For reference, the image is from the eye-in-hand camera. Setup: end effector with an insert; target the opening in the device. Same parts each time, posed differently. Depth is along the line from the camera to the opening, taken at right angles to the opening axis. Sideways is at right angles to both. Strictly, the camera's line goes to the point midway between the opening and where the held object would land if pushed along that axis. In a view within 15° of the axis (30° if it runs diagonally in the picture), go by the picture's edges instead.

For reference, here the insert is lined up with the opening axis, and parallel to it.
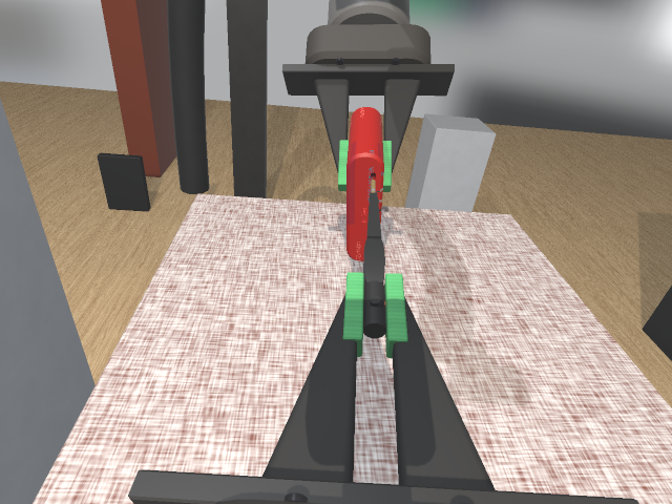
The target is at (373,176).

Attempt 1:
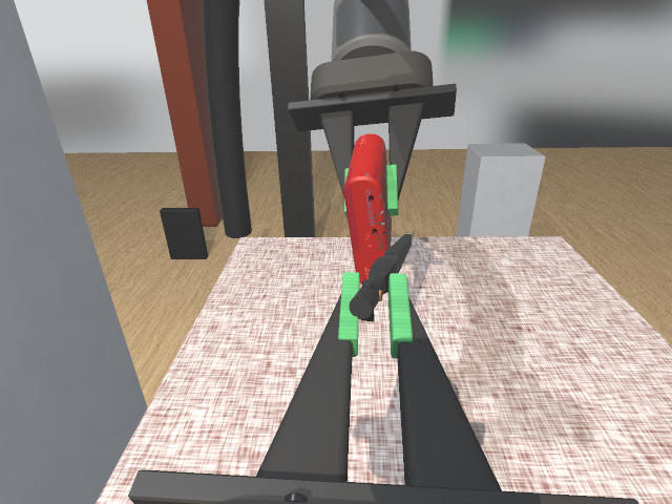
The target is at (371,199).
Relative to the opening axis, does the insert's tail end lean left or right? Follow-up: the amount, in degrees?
12° left
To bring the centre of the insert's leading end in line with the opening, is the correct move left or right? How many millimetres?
21.6 mm left

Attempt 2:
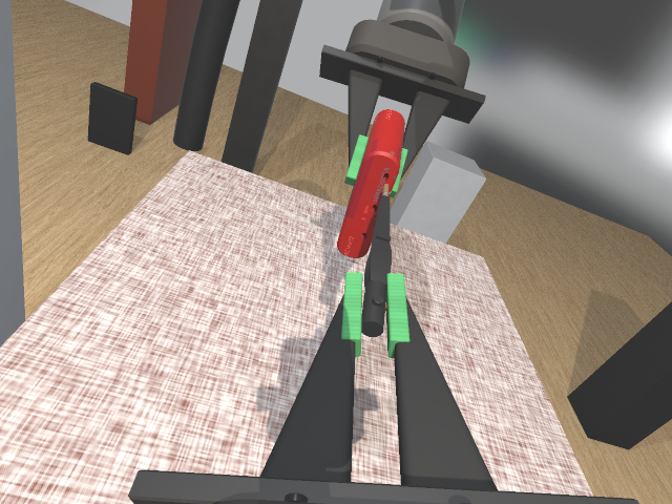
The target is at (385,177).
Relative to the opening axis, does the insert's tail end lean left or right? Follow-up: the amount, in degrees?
2° right
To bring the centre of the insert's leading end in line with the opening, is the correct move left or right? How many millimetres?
0.7 mm left

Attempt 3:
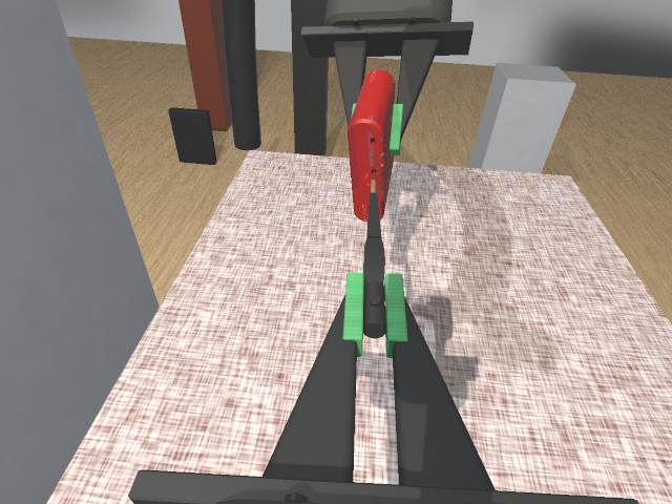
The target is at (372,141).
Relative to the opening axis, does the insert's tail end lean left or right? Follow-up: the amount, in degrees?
7° right
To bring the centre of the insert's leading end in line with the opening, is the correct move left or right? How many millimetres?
5.1 mm left

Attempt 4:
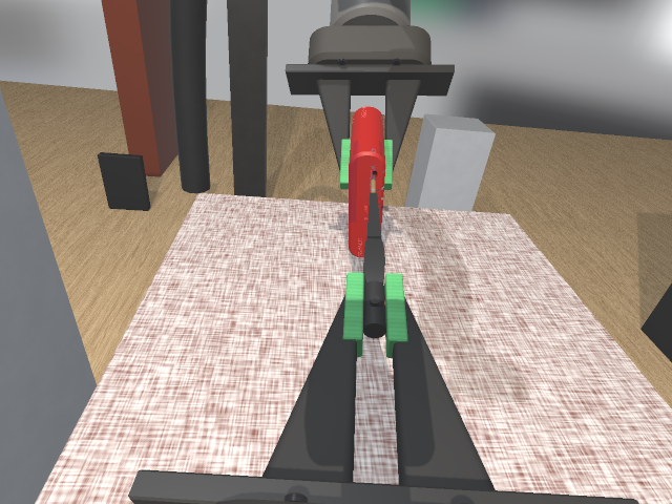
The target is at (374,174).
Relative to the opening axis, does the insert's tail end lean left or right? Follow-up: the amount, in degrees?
0°
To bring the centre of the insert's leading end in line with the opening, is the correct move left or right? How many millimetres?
0.8 mm right

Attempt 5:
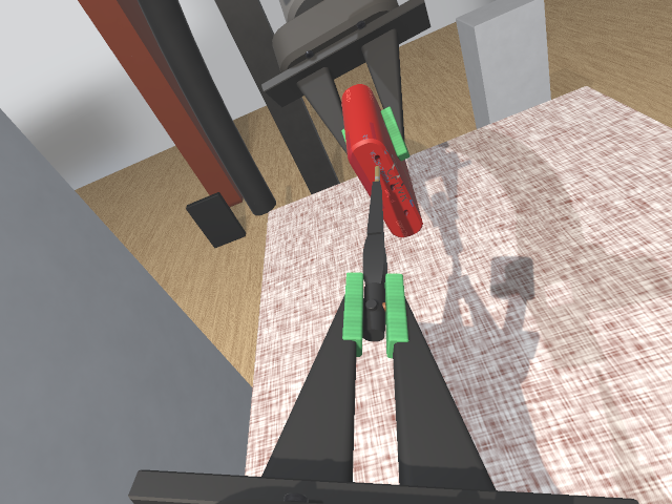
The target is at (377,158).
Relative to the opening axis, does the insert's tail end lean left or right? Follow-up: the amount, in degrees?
7° left
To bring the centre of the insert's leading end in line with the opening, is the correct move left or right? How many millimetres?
1.1 mm right

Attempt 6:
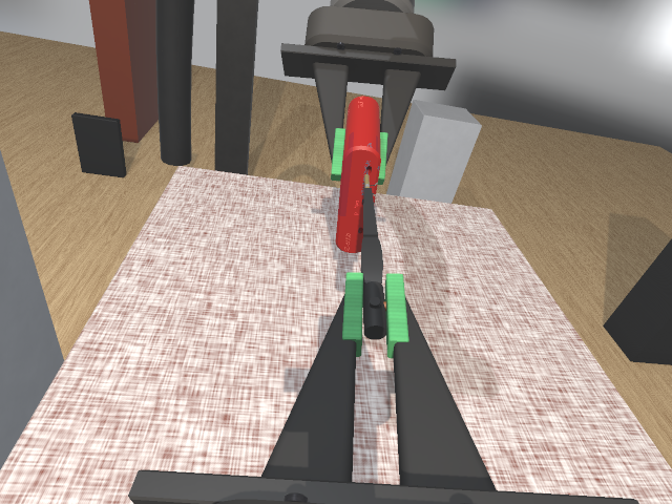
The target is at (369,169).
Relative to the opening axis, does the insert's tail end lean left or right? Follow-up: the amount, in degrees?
2° right
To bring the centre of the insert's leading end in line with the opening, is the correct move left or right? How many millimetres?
1.1 mm right

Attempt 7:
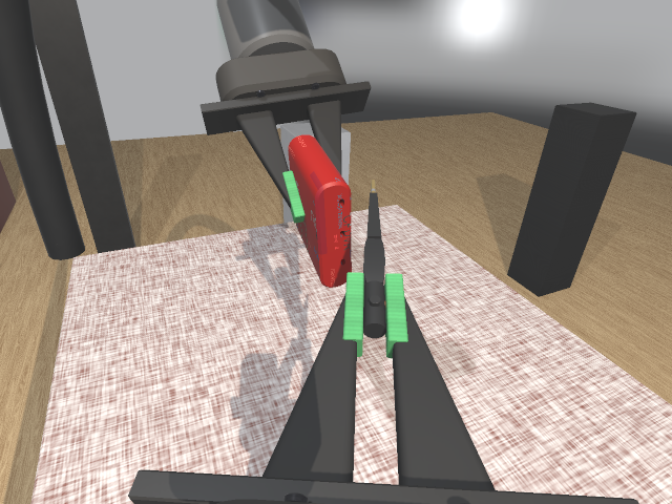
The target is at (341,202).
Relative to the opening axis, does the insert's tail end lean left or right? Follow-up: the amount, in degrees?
19° left
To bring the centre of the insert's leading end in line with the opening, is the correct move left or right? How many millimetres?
18.3 mm left
